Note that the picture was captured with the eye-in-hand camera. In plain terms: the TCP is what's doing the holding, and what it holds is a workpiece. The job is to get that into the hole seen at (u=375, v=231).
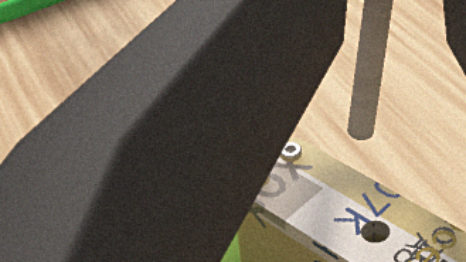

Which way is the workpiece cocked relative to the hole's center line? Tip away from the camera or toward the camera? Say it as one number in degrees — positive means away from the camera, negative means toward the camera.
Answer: 1
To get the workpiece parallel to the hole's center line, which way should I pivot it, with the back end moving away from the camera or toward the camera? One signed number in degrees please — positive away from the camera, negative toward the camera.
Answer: 1
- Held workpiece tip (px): x=360, y=133
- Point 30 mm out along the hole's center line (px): x=373, y=89
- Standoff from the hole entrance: 10 mm
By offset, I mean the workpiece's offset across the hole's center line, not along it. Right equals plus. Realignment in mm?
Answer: 2 mm
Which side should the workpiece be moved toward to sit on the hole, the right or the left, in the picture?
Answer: right
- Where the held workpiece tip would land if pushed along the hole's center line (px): x=361, y=176
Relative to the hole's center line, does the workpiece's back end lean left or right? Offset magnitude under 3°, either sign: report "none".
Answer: Right
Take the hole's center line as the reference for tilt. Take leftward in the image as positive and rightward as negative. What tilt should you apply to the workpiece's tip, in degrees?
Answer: -7°
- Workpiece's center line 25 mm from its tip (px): x=376, y=16
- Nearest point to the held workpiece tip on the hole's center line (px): x=374, y=187
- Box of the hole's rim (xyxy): [360, 220, 390, 243]
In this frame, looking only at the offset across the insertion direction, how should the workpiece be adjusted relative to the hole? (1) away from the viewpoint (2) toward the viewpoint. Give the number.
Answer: 2
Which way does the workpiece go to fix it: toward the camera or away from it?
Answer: Toward the camera, 13 mm.
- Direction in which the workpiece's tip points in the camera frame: [-0.12, 0.86, 0.50]
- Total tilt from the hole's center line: 7°
